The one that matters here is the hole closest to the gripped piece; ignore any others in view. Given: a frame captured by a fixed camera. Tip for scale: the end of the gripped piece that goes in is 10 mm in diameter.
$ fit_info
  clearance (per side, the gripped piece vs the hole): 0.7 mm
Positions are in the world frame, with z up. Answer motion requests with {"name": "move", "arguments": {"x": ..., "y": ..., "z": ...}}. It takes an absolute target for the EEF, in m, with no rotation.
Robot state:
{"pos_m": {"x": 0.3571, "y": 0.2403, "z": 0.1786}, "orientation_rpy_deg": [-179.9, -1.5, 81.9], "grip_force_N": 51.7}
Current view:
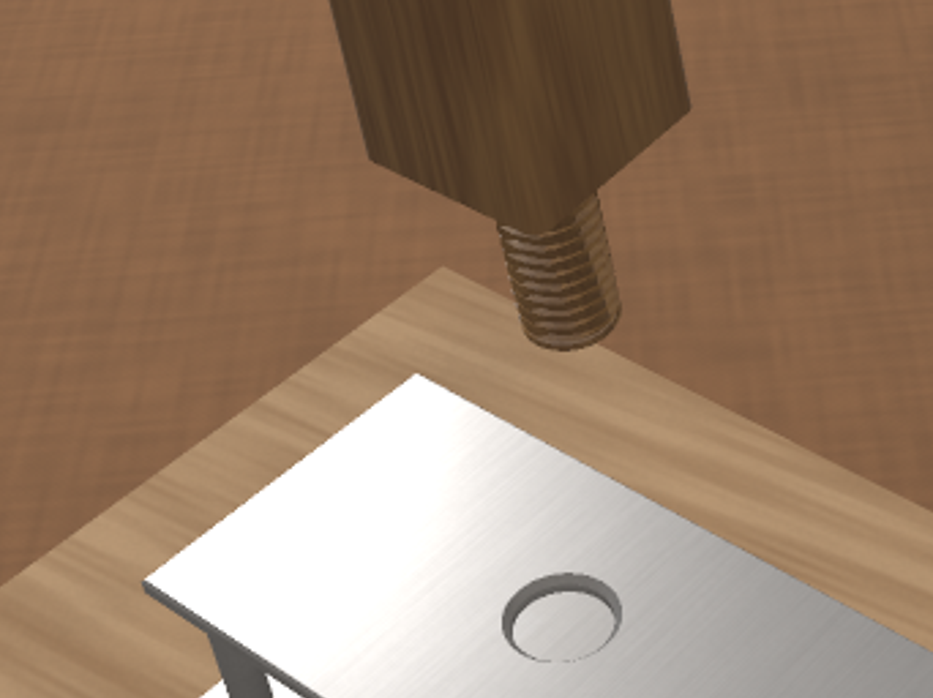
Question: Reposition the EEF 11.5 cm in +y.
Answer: {"name": "move", "arguments": {"x": 0.3571, "y": 0.3553, "z": 0.1786}}
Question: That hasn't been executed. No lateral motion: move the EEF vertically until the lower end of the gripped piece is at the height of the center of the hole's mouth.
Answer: {"name": "move", "arguments": {"x": 0.3571, "y": 0.2403, "z": 0.1381}}
